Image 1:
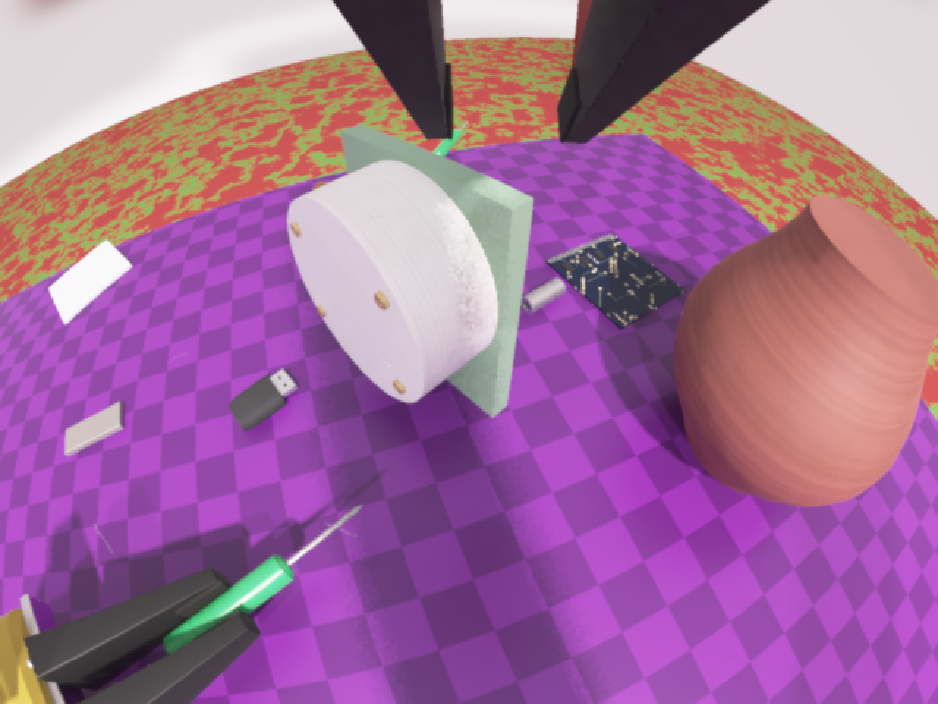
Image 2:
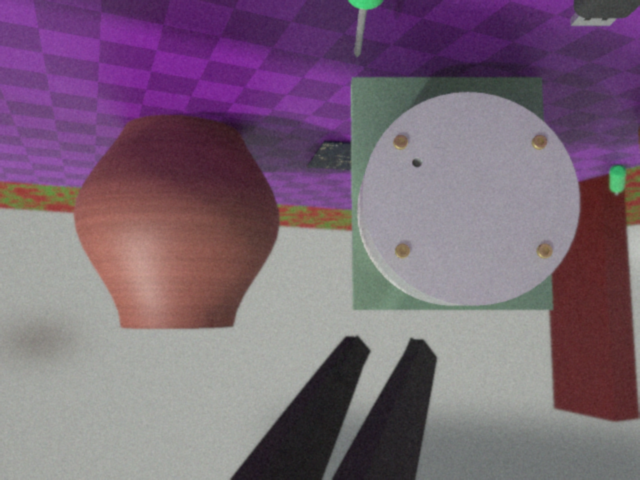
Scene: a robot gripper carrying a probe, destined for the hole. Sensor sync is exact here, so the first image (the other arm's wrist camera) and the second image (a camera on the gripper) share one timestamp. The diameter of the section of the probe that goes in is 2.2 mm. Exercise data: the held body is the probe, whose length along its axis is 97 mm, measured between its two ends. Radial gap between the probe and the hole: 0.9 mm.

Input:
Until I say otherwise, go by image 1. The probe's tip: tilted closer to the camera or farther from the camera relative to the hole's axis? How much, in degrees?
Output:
0 degrees
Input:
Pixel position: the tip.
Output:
(362, 504)
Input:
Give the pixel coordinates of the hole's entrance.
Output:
(386, 362)
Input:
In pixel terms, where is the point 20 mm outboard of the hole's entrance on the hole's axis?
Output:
(342, 393)
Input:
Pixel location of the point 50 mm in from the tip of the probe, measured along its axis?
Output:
(258, 586)
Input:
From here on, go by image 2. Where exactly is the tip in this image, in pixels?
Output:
(356, 56)
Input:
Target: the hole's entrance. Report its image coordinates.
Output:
(417, 162)
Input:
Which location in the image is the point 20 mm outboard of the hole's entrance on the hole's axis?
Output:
(426, 147)
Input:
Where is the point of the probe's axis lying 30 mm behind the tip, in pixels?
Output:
(363, 6)
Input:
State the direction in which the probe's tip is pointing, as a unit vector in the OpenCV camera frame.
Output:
[0.00, 0.11, 0.99]
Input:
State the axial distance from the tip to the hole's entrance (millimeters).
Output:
37.7 mm
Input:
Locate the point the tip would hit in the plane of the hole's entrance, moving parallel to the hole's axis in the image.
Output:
(350, 100)
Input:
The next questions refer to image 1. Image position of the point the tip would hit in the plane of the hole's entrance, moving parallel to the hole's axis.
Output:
(439, 442)
